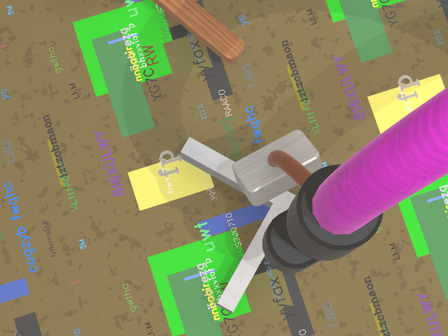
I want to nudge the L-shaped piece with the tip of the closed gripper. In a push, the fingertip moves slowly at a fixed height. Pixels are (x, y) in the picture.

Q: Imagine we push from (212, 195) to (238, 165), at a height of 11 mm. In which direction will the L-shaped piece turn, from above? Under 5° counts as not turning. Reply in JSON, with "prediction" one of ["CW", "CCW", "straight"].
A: {"prediction": "CW"}
